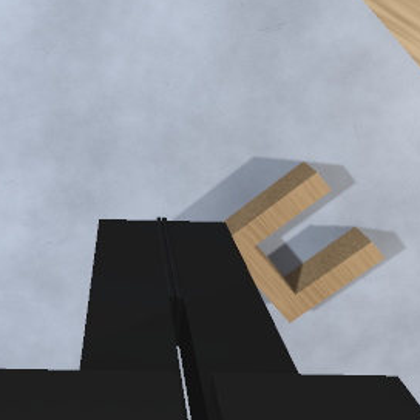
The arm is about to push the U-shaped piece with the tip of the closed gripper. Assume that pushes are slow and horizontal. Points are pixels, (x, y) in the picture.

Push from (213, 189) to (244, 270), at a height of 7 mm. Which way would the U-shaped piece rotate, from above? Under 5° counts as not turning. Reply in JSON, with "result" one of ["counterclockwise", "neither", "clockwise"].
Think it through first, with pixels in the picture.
In the picture, it goes mostly down.
The center of mass is at (287, 249).
The push's line passes left of the center of mass.
Pushing down, left of the center of mass, turns it counterclockwise.
Answer: {"result": "counterclockwise"}
